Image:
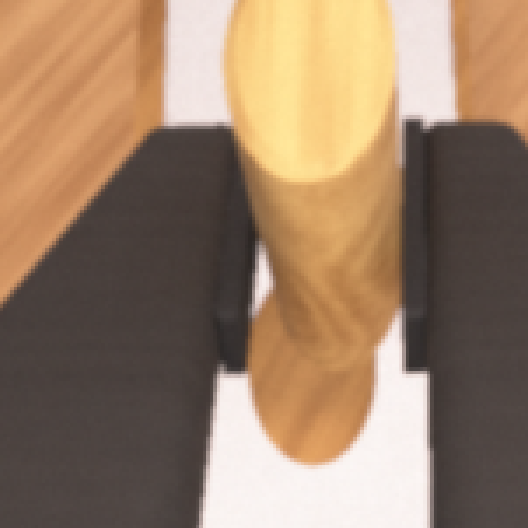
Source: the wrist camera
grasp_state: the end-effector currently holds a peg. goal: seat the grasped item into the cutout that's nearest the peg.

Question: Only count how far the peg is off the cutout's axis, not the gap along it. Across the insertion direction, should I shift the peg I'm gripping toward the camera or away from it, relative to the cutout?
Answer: I should shift it toward the camera.
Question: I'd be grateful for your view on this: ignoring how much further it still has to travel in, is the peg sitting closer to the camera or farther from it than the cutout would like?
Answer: farther
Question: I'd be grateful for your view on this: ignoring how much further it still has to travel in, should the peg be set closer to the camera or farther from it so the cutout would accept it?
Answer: closer
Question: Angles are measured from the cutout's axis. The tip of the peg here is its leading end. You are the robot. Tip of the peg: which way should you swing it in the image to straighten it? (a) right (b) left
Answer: b
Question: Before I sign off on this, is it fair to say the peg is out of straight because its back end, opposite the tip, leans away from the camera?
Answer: Yes
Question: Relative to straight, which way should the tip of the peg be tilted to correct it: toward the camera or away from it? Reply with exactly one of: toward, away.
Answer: away
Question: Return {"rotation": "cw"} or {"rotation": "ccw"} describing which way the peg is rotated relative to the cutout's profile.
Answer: {"rotation": "cw"}
